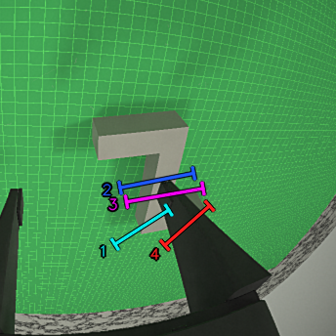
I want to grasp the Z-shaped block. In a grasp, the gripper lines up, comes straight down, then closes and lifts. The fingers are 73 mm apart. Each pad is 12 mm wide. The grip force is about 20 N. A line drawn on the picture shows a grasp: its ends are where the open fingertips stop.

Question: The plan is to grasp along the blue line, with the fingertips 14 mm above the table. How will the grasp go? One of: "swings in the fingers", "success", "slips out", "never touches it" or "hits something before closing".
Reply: success
